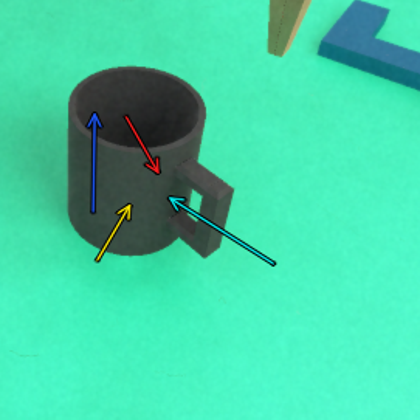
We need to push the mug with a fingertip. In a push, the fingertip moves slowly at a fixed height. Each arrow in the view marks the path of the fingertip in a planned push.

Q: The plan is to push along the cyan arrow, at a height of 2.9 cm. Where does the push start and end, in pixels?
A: From (273, 263) to (170, 198)

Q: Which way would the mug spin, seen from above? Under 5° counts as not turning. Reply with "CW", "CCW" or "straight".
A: straight
